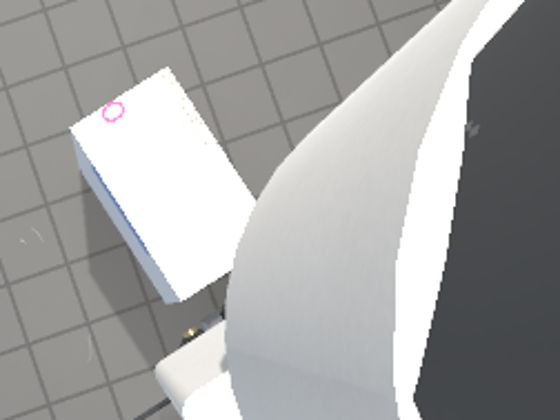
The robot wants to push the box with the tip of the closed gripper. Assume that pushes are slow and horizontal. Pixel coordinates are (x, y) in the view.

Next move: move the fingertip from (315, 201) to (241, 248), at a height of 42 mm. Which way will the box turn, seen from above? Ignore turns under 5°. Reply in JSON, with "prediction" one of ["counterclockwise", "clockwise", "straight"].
{"prediction": "clockwise"}
